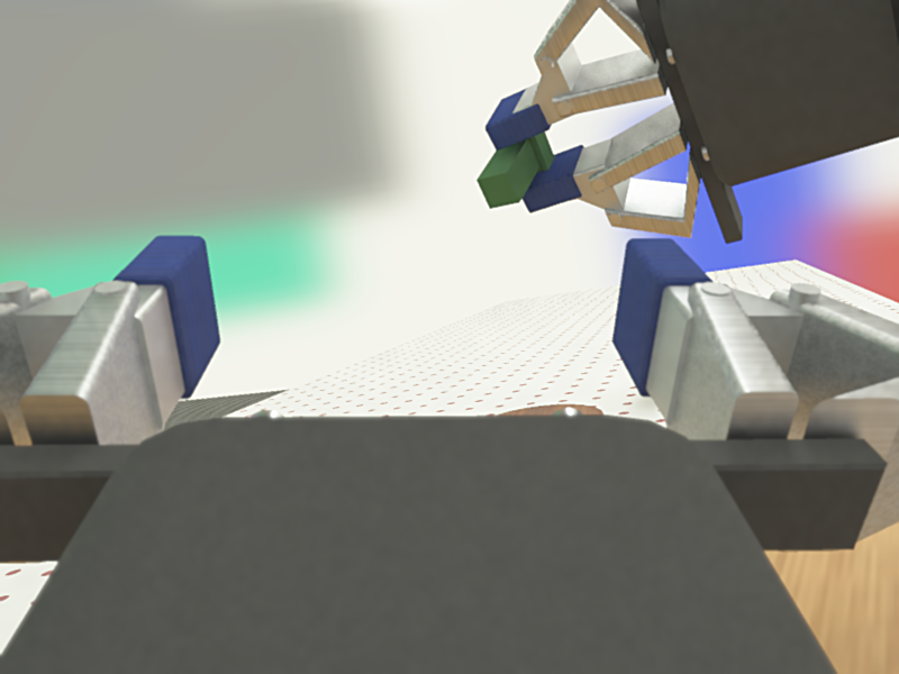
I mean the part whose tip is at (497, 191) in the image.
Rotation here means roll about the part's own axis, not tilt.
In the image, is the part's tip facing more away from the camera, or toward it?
Toward
